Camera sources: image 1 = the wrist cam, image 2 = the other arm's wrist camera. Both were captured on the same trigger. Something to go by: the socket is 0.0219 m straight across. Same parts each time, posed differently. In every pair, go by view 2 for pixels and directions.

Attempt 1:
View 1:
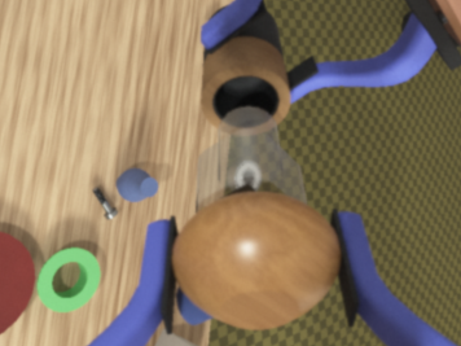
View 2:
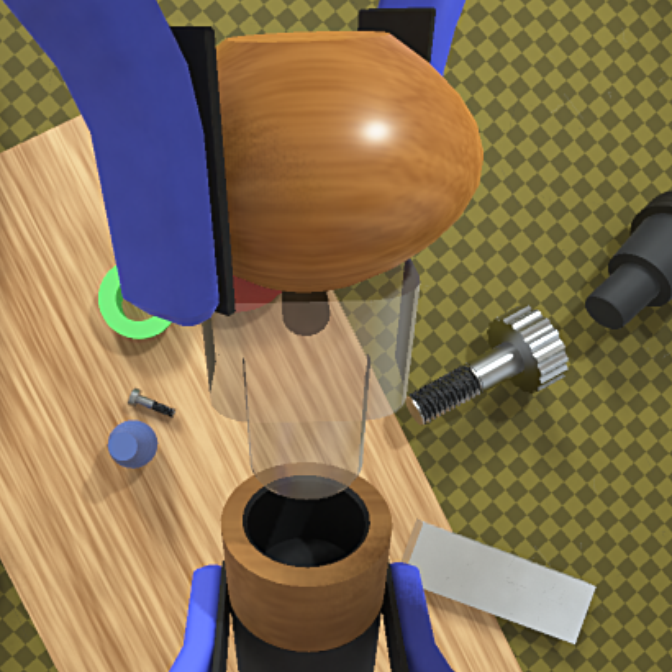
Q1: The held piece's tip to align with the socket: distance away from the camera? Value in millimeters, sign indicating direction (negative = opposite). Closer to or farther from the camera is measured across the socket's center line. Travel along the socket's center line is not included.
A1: 0.0

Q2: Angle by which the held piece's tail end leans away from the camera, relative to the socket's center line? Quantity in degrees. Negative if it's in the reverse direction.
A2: 0

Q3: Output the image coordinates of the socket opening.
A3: (305, 517)

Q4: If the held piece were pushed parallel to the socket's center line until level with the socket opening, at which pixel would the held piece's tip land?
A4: (305, 517)

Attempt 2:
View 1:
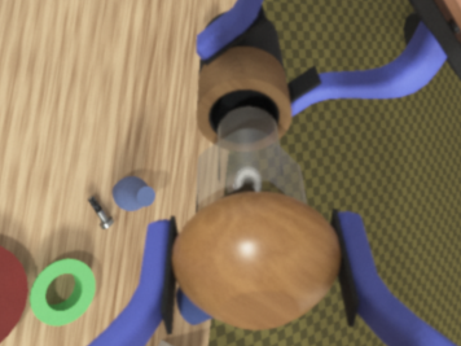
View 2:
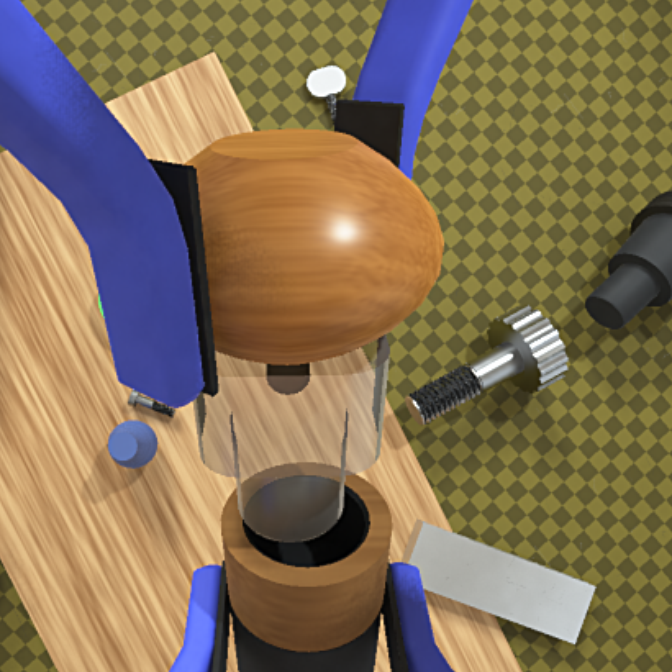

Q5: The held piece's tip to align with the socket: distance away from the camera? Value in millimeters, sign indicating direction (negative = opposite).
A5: -0.8

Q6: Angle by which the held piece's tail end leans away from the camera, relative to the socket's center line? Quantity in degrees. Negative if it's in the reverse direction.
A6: 0

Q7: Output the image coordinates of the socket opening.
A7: (305, 517)

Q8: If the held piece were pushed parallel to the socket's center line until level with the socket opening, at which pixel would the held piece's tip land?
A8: (290, 514)

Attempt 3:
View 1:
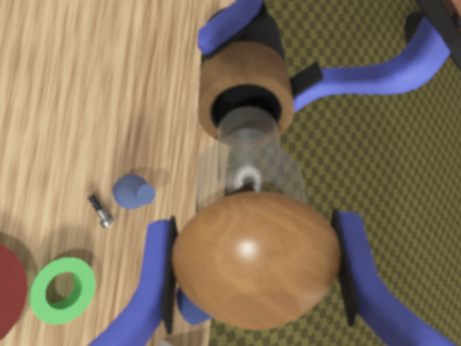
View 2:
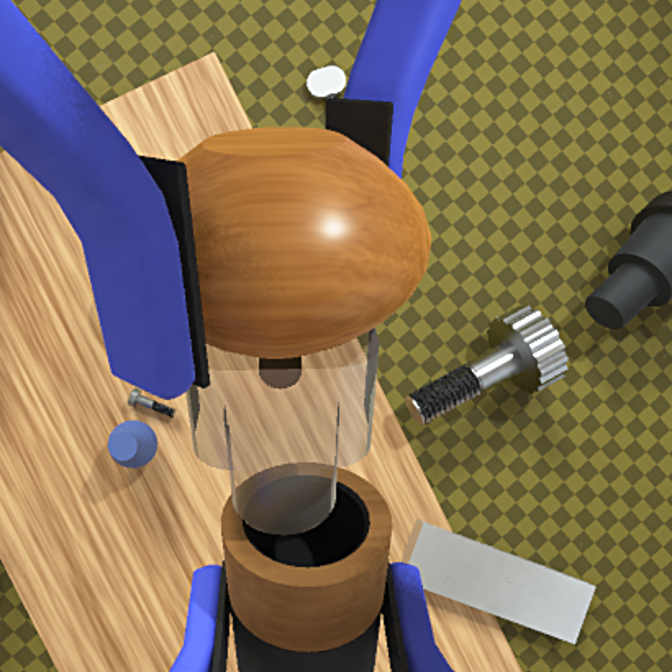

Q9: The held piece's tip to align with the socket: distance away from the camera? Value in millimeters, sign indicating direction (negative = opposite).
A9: -2.6

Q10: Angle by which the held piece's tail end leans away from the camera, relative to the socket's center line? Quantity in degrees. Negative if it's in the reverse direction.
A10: 0

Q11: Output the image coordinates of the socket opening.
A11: (305, 517)

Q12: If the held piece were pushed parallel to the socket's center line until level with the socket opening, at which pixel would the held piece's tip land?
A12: (284, 507)

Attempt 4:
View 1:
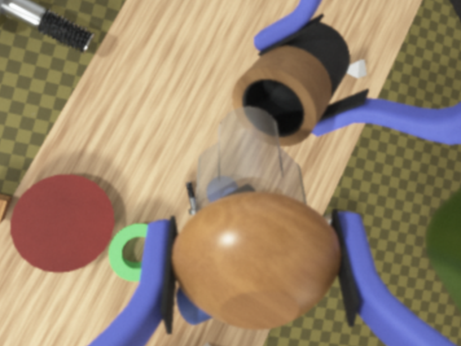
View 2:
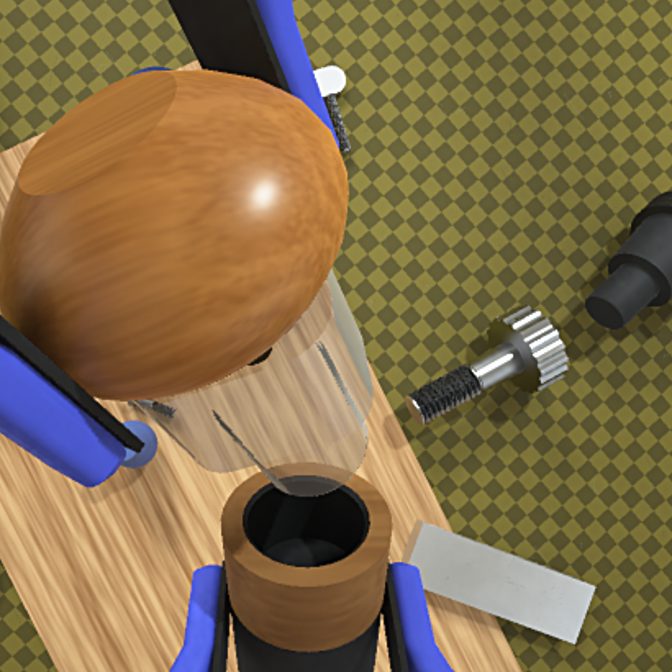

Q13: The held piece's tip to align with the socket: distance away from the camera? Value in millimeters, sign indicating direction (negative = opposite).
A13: -2.4

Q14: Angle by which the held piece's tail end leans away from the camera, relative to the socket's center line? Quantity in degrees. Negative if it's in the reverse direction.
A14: -20

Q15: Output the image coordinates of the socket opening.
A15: (305, 517)

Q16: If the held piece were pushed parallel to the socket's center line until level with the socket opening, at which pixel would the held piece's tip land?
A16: (314, 508)

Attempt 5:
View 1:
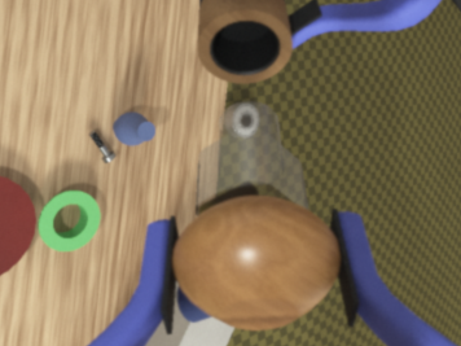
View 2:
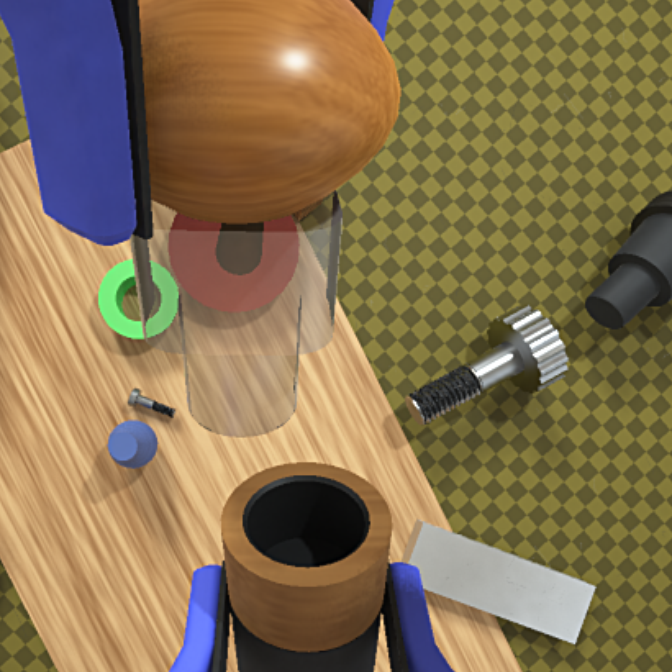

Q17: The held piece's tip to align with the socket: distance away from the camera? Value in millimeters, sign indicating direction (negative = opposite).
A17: -8.6

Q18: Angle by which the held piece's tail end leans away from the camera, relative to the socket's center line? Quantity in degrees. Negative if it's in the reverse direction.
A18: -1

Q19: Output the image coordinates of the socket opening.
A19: (305, 517)

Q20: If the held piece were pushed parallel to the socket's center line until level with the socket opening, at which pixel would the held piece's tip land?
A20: (248, 487)
